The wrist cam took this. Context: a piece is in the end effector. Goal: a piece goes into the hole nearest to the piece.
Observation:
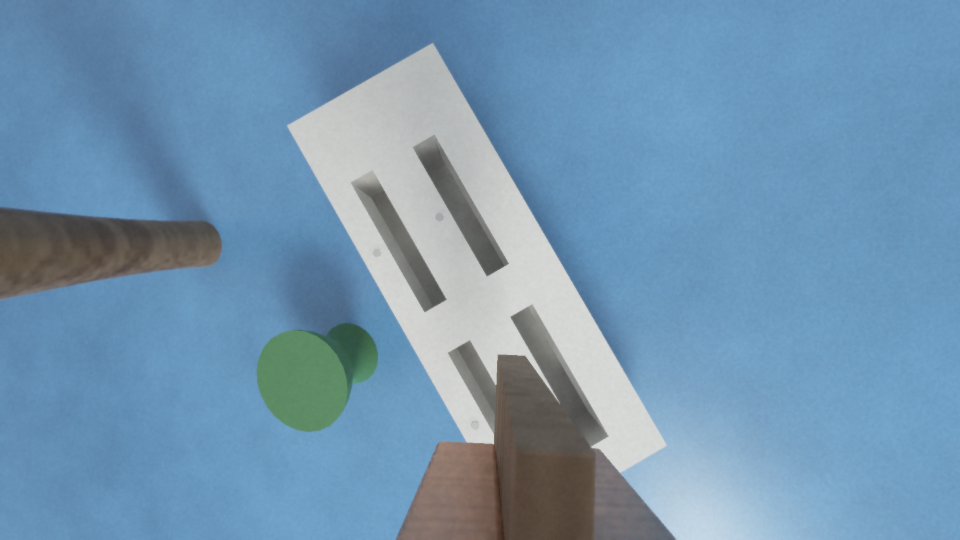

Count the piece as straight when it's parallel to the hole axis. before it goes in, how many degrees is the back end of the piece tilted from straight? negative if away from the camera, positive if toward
+4°
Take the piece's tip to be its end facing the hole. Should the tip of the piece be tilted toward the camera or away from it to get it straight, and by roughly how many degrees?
Toward the camera, 4°
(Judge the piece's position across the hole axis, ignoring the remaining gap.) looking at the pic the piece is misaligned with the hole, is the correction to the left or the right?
to the left
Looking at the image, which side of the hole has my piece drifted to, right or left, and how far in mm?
Right, 1 mm
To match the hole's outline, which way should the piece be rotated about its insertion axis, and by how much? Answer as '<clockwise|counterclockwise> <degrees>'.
counterclockwise 33
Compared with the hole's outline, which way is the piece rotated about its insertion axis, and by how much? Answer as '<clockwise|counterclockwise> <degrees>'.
clockwise 33
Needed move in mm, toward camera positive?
-1 mm
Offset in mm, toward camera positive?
1 mm
